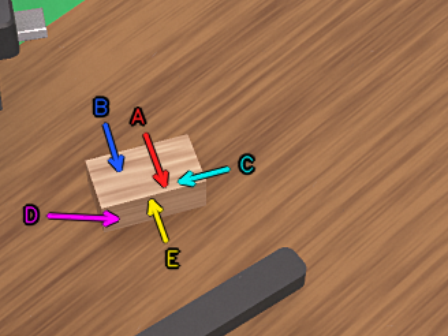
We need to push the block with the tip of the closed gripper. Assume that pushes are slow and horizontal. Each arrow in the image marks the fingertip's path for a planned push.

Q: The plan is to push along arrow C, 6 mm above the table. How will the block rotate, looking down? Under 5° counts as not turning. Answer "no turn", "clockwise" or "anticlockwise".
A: no turn
